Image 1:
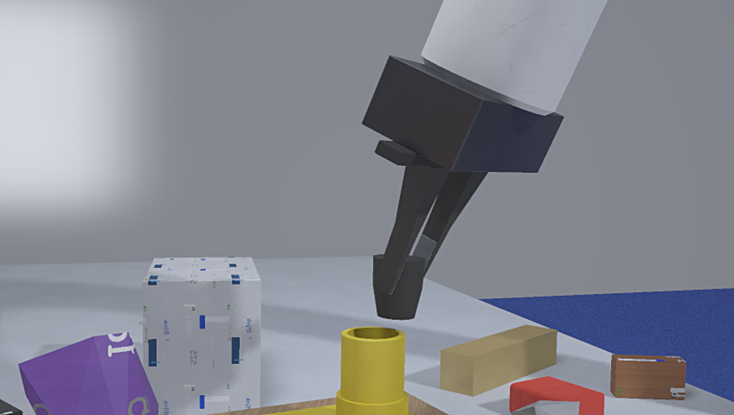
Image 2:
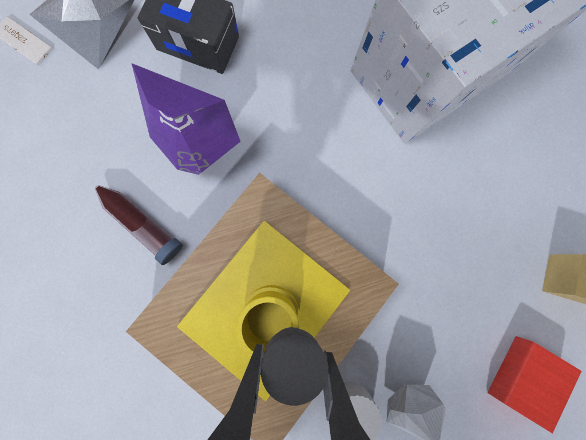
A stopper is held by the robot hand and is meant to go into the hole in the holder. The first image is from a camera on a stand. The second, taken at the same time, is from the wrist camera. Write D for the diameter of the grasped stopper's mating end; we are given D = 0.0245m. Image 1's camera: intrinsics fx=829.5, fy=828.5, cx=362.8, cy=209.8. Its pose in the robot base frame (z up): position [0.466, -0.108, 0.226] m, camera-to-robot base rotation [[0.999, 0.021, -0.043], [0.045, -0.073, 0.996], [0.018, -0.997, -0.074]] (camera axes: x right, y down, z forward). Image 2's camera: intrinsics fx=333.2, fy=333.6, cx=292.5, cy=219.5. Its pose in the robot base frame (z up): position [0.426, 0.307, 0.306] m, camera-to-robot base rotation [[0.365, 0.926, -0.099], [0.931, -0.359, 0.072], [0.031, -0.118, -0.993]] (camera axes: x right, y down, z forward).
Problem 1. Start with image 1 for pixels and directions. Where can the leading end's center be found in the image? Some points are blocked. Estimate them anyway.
(395, 316)
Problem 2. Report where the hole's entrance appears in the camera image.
(373, 333)
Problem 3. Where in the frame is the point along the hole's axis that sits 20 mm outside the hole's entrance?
(374, 292)
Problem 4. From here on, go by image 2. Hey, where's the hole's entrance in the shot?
(267, 328)
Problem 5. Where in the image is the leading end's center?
(291, 347)
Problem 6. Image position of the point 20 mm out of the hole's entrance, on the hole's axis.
(265, 338)
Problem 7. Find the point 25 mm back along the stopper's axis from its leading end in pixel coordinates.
(294, 366)
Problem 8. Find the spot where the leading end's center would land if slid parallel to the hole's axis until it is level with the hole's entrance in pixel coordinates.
(290, 343)
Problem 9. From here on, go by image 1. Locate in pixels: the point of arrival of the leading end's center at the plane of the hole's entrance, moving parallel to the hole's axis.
(395, 330)
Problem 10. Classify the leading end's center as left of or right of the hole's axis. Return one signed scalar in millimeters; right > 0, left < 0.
10.9
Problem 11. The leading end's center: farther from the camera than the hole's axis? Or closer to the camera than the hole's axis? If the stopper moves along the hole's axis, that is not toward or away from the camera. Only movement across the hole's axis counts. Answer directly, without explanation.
Farther
